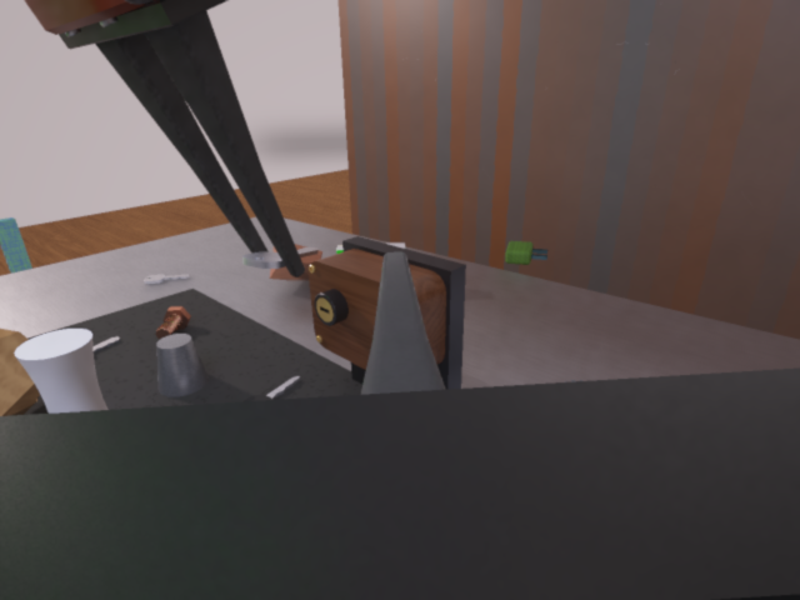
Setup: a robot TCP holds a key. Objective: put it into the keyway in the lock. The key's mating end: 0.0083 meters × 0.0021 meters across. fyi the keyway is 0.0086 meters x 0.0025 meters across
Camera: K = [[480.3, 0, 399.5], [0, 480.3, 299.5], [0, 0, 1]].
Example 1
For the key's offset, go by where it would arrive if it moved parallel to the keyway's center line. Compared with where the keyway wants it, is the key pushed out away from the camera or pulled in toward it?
Pulled in
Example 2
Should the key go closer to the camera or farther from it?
Farther
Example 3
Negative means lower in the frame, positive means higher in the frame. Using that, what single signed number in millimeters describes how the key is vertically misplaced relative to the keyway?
+32.1 mm
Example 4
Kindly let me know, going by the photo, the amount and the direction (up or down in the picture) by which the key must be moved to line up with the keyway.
Down, 32.1 mm
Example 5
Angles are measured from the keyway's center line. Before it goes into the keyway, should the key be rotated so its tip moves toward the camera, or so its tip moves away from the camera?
It should be rotated so its tip moves toward the camera.
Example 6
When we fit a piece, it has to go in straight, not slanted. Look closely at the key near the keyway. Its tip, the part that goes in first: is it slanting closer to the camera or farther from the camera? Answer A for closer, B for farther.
B
